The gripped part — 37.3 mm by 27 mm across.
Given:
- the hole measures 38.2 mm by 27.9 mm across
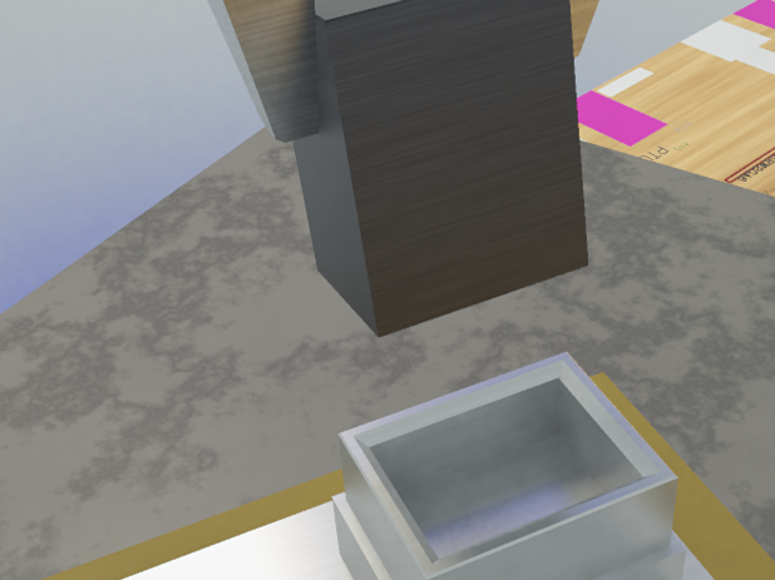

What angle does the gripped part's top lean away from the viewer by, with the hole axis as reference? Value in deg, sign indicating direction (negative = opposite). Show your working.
Bottom at [449, 269]
30 mm back along its center line: [426, 99]
If it were straight, that would be at [443, 111]
The difference has a component of 15.8 px away from the viewer
At about 3.3 px/mm, that's 15.8 / 3.3 = 4.8 mm
Its top leans asin(4.8 / 30) = 9° that way, so its bottom points toward the viewer
Final answer: 9
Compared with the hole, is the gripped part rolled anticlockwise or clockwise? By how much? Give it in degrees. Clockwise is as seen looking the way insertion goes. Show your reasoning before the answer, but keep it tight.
Across its bottom, its midline runs from [346, 303] to [547, 236]
Matched to the hole, that would run from [346, 303] to [547, 236]
So it's rolled about 0°
Final answer: 0 degrees
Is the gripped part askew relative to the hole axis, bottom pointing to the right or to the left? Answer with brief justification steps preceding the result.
Bottom at [449, 269]
30 mm back along its center line: [426, 99]
If it were straight, that would be at [443, 111]
The difference has a component of 17.0 px to the left
At about 6.55 px/mm, that's 17.0 / 6.55 = 2.6 mm
Its top leans asin(2.6 / 30) = 5° that way, so its bottom points to the right
Final answer: right
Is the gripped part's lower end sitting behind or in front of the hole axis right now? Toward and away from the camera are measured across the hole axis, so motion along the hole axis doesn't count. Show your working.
Bottom at [449, 269], hole at [503, 453]
Gap along the axis ≈ 28.1 mm
Pushed straight in, it lands at [454, 392]
Its miss has a component of 61.4 px away from the viewer
Scale that way ≈ 4.01 px/mm
Offset = 61.4 / 4.01 = 15.3 mm
Final answer: behind
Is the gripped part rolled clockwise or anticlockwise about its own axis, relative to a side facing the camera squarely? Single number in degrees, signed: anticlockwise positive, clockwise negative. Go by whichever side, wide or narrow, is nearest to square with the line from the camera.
22
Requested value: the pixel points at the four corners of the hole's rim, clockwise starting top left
[367, 439], [558, 369], [643, 468], [438, 550]
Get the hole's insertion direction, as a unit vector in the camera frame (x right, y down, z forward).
[0.06, 0.78, 0.63]
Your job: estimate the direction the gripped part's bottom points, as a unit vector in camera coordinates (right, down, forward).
[0.14, 0.86, 0.49]
